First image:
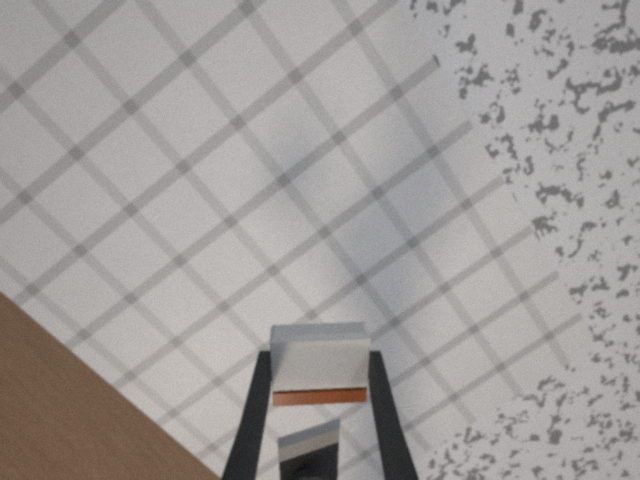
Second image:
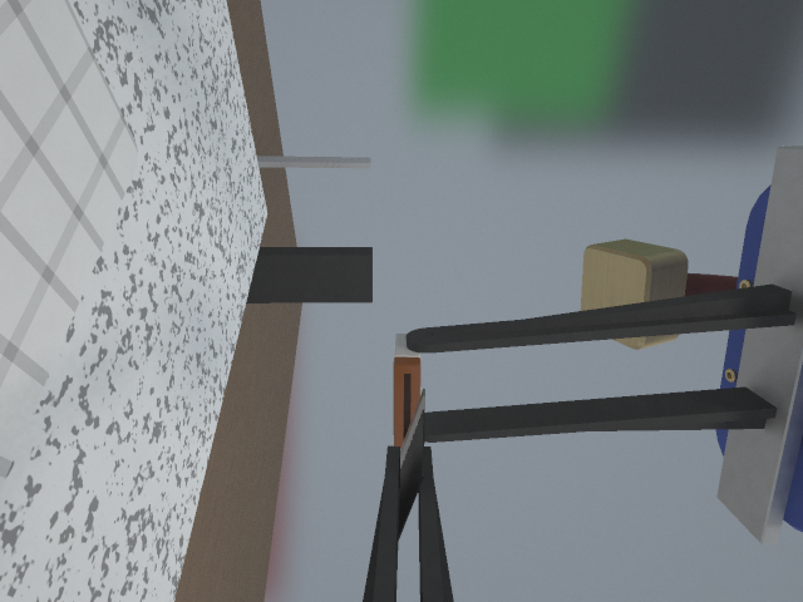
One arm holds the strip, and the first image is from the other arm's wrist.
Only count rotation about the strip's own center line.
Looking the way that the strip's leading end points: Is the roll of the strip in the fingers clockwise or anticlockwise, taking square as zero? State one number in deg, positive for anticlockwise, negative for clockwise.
-17

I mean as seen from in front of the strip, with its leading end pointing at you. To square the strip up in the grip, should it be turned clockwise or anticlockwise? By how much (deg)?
17° clockwise

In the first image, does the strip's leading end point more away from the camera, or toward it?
Toward
